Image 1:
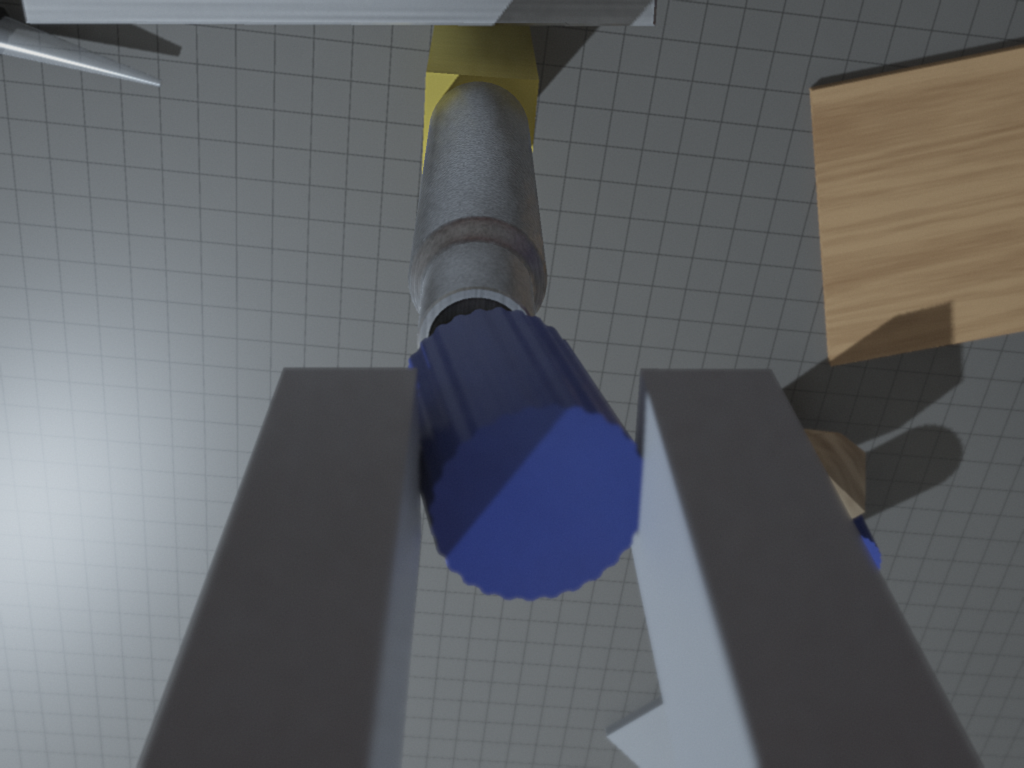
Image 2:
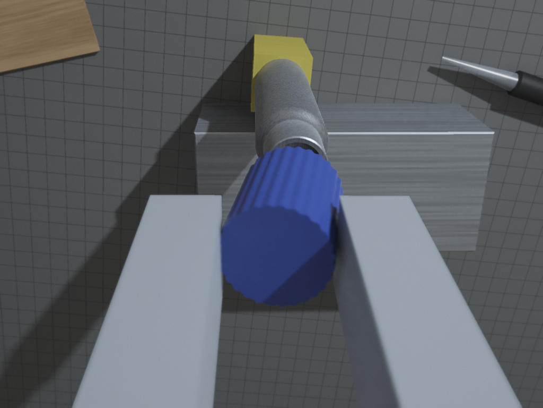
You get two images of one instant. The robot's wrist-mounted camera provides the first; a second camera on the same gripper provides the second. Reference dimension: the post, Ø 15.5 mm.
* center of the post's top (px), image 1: [477, 342]
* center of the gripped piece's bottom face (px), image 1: [490, 394]
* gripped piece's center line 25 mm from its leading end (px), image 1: [539, 501]
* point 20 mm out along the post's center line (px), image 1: [476, 423]
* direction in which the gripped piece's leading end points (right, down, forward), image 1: [-0.21, -0.41, 0.89]
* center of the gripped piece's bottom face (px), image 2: [293, 192]
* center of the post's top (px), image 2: [296, 167]
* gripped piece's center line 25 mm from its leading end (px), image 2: [275, 255]
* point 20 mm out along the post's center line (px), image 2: [302, 200]
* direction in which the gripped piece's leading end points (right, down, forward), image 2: [0.16, -0.47, 0.87]
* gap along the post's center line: 14 mm
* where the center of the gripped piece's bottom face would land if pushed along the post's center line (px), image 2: [289, 169]
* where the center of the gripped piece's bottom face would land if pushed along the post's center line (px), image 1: [490, 338]

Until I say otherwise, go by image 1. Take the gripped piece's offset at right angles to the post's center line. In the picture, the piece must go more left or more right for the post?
More left

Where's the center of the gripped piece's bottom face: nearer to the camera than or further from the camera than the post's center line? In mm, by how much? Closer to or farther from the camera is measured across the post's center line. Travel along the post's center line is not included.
nearer, 1 mm

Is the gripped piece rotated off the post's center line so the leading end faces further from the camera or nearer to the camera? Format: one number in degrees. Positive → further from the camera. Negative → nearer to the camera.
5

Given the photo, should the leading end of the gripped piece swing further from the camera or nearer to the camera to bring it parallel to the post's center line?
nearer

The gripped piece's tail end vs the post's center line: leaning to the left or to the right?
right

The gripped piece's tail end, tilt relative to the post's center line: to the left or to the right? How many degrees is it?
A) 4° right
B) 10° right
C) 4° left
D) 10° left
B
